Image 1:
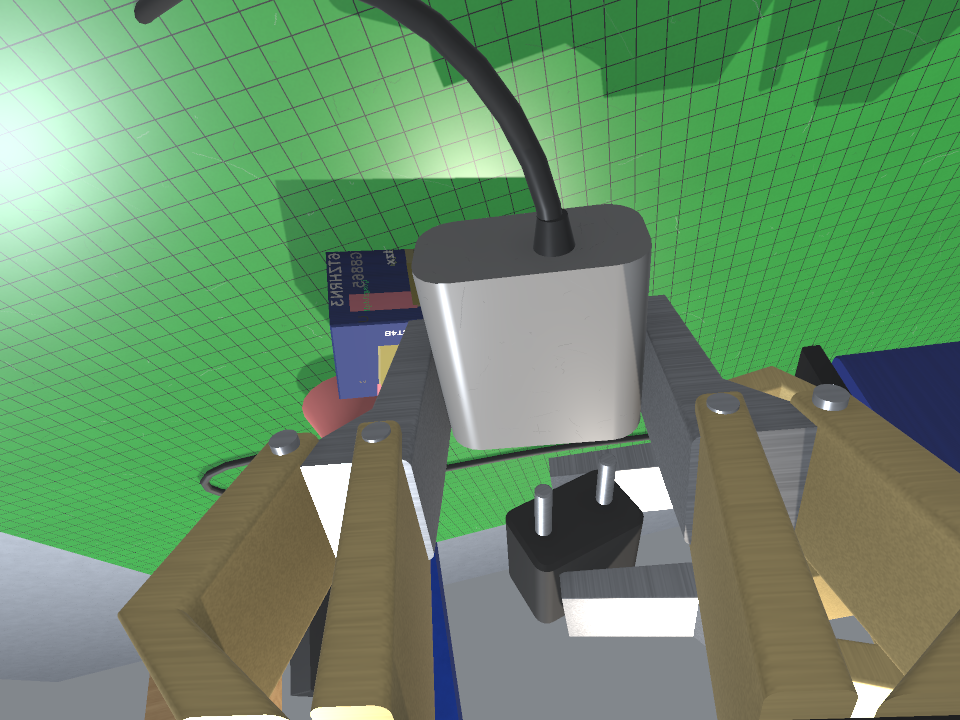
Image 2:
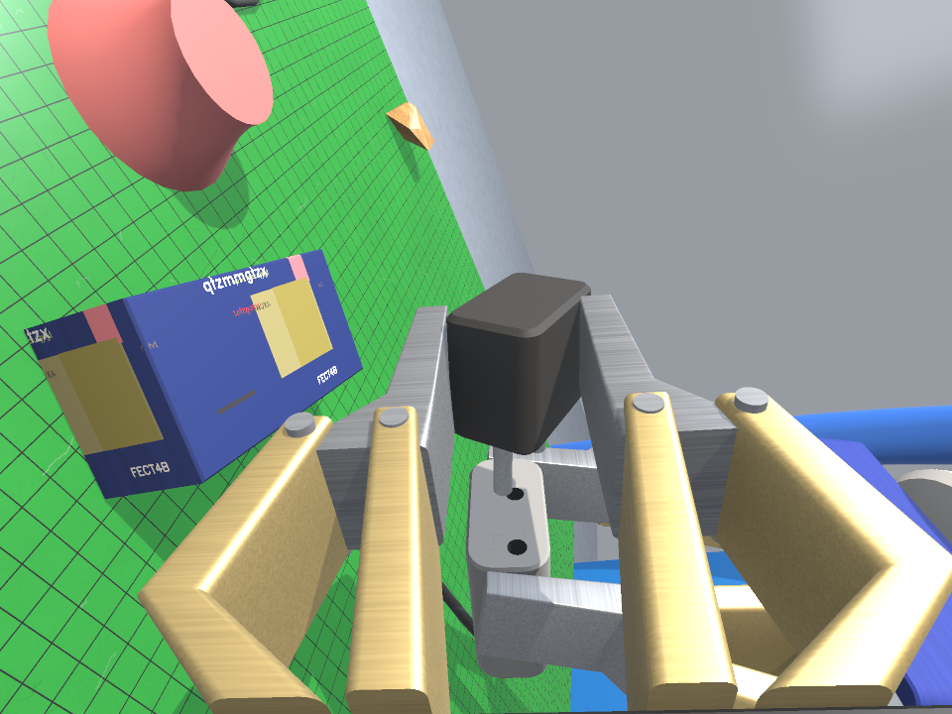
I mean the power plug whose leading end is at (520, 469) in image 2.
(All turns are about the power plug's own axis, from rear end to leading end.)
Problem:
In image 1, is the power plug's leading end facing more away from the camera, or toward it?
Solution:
toward
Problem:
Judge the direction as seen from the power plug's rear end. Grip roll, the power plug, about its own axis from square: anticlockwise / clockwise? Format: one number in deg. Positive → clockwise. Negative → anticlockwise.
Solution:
28
